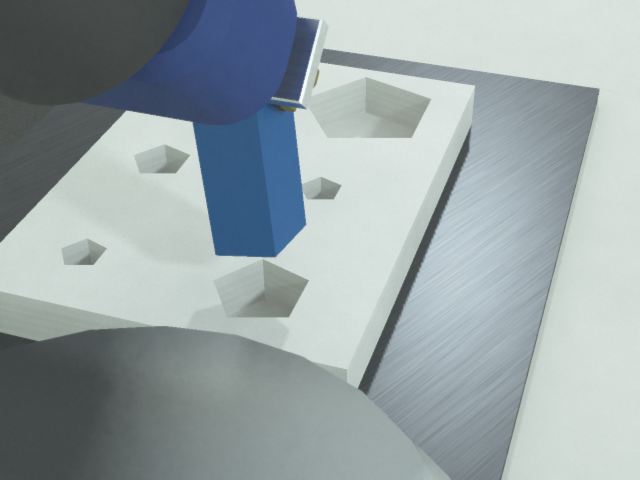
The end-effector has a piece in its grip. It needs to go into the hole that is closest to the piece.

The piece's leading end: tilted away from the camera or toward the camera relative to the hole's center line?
toward
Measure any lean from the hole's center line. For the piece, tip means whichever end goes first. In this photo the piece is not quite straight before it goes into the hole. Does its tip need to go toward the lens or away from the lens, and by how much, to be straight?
Away from the lens, 3°
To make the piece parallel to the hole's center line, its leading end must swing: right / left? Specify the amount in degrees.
left, 4°
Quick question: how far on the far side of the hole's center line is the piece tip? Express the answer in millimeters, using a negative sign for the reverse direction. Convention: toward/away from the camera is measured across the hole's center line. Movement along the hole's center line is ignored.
6
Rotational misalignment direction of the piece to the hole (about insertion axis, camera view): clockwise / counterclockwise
clockwise
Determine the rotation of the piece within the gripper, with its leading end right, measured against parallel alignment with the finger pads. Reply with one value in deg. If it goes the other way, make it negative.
3
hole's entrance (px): (260, 290)
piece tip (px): (255, 234)
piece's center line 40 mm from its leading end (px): (240, 131)
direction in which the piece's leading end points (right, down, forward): [0.09, 0.82, 0.56]
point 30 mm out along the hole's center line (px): (256, 220)
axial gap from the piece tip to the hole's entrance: 20 mm
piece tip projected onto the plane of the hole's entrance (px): (258, 280)
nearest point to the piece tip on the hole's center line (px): (257, 244)
